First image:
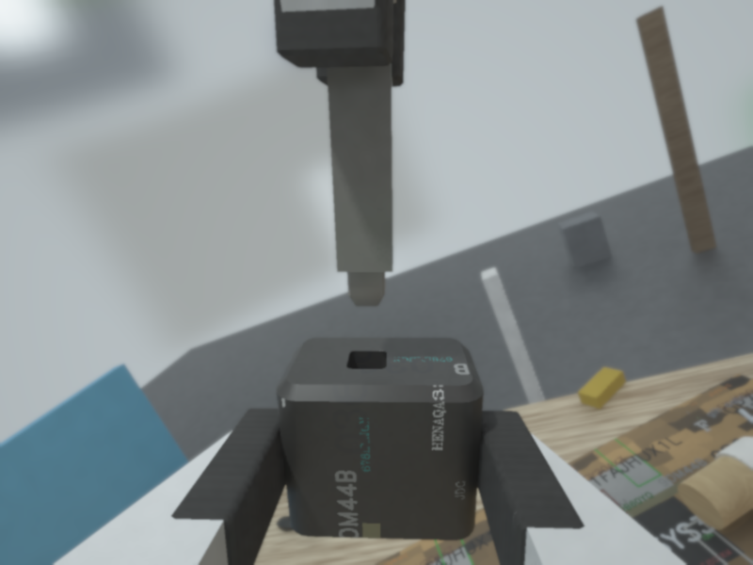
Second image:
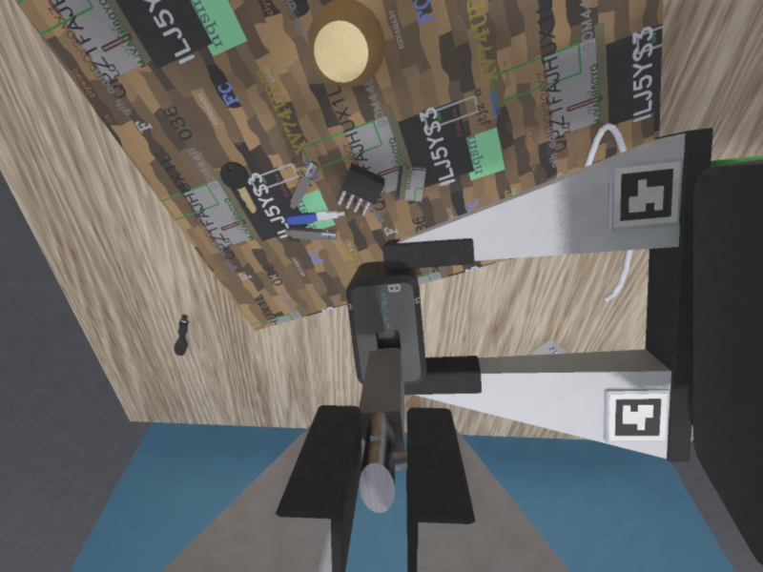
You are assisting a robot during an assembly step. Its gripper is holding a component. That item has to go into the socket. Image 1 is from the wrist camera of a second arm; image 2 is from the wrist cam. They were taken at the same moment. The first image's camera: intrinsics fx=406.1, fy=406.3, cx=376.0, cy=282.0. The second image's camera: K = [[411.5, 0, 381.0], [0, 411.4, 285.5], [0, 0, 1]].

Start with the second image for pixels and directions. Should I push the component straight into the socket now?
Yes. It's lined up and straight, so push it straight in.

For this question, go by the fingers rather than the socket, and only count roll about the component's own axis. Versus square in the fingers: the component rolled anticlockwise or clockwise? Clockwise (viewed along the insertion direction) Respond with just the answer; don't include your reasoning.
anticlockwise
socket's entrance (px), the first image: (367, 359)
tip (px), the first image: (367, 302)
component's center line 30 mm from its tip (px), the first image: (362, 106)
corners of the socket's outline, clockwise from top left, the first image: (350, 350), (386, 350), (386, 368), (345, 368)
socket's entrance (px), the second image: (388, 342)
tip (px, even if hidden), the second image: (387, 355)
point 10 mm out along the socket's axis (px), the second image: (387, 356)
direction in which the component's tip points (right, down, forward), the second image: [0.05, -0.23, 0.97]
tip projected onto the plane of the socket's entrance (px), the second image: (389, 341)
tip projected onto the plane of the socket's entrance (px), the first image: (369, 359)
